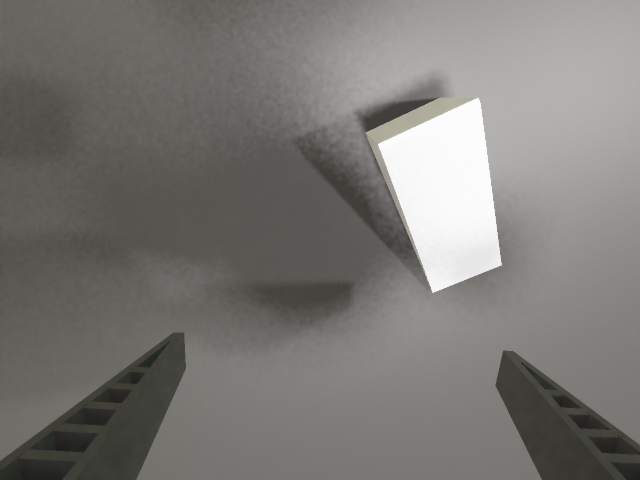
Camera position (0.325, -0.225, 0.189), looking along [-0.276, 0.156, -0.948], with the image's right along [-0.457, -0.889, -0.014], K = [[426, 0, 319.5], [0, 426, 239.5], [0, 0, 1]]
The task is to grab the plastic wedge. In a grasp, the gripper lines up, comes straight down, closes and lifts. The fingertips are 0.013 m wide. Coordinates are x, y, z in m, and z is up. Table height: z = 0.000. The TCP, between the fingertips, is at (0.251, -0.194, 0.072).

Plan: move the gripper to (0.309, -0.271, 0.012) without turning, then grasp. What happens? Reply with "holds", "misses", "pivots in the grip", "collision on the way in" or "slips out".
slips out

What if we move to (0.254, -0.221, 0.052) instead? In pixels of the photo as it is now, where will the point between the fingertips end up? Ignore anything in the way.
(406, 291)

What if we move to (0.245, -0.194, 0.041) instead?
(346, 326)
